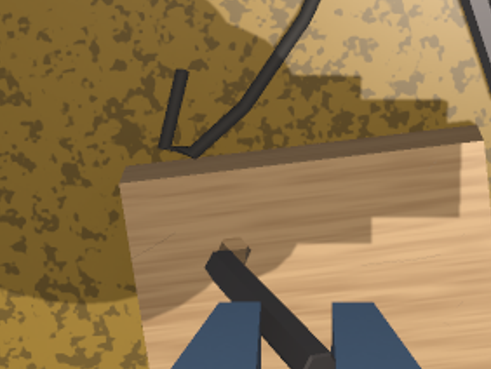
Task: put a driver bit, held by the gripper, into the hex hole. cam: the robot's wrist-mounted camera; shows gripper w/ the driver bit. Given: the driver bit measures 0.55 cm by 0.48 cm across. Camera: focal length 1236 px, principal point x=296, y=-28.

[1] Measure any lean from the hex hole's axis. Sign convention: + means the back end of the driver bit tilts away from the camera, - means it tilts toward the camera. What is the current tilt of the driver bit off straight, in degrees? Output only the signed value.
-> -9

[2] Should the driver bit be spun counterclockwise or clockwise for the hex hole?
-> Counterclockwise

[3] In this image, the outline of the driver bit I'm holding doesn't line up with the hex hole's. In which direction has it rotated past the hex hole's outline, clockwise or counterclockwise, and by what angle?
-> Clockwise, 7°.

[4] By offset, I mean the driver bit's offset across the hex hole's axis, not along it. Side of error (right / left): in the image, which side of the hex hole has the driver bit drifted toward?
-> Left

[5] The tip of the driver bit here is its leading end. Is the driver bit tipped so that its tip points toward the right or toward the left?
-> Its tip points toward the left.

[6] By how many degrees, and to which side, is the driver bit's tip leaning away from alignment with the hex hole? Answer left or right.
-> 20 degrees, left

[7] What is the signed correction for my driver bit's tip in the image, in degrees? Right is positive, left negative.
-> 20°

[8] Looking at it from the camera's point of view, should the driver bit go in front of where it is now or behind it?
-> behind
